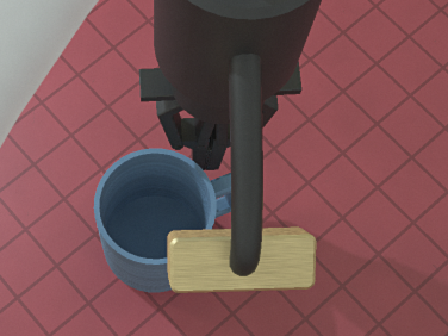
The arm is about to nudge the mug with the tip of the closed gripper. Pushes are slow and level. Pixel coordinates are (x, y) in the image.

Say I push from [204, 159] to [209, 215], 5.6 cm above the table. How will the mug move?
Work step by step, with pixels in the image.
In the image, it goes mostly down.
The center of mass is at [162, 224]. Projected to the push's height, it's at [162, 216].
The push's line passes right of the center of mass.
Pushing down, right of the center of mass, turns it clockwise.
Answer: It slides, and turns clockwise by about 30° (seen from above).
